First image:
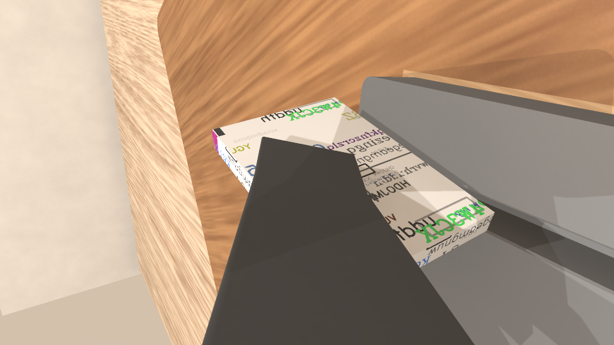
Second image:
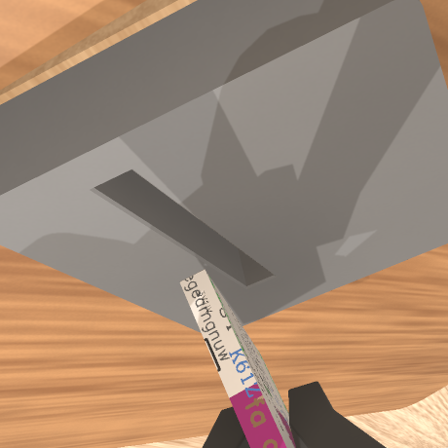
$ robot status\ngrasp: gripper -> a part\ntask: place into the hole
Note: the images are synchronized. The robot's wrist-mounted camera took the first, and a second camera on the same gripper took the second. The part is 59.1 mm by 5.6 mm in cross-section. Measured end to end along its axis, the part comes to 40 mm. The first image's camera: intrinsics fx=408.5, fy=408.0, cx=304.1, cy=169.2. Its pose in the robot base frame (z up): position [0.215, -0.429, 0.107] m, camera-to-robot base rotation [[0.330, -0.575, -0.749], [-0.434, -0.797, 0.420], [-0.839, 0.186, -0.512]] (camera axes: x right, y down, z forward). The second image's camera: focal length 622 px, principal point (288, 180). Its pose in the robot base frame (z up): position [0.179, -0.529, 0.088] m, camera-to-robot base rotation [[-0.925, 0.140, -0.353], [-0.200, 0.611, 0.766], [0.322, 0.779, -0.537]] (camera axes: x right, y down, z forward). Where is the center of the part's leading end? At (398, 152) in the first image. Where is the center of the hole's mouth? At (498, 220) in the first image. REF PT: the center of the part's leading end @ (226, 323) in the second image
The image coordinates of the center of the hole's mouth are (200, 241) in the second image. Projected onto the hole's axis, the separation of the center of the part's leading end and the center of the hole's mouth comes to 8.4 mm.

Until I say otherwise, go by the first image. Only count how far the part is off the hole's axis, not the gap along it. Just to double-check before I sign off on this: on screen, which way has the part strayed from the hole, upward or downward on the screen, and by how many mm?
Upward, 21.2 mm
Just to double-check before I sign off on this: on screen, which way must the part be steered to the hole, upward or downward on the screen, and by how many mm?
Downward, 21.2 mm
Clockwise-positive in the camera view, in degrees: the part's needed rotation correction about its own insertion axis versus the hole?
-14°
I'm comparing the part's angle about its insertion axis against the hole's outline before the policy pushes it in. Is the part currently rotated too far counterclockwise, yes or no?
No.
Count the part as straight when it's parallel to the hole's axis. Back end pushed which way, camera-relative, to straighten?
Toward the camera.
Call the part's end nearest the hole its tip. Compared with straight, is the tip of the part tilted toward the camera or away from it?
The tip is tilted 7° toward the camera.
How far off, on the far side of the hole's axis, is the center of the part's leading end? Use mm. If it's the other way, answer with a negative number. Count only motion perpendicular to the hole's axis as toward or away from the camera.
18.2
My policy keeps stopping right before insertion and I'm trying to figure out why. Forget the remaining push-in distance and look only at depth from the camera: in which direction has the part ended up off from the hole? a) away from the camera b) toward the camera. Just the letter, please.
a
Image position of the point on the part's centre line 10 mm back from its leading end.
(369, 163)
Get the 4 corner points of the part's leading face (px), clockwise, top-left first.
(335, 97), (495, 212), (487, 230), (333, 113)
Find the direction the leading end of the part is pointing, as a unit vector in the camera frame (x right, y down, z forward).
[0.85, -0.29, 0.44]
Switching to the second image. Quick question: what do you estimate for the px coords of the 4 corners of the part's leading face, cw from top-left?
(179, 281), (204, 268), (260, 353), (242, 362)
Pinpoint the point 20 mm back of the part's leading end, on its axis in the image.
(261, 399)
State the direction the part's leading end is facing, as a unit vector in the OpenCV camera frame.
[-0.44, -0.72, 0.53]
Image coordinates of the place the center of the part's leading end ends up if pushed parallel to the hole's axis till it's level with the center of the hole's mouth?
(219, 291)
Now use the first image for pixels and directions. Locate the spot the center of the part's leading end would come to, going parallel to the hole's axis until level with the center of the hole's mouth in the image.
(420, 150)
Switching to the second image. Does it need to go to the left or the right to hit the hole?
left
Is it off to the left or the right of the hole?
right
